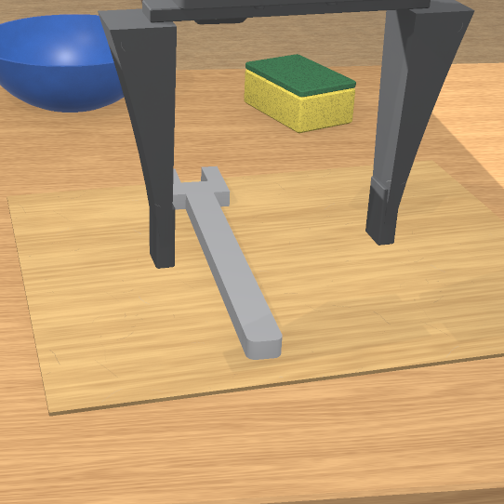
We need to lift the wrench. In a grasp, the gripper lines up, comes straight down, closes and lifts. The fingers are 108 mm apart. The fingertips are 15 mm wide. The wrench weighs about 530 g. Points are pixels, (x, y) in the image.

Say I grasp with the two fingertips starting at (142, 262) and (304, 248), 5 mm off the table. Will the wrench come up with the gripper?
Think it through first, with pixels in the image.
Way in: clear.
The fingers overlap it by 6 mm from their tips.
Width at the pads: 20 mm
Once gripped, the pads press on it head-on.
Weight: about 530 g
Center of mass: (217, 240), 20 mm horizontally from the middle of where it's gripped
The pads can hold that.
Answer: Yes.
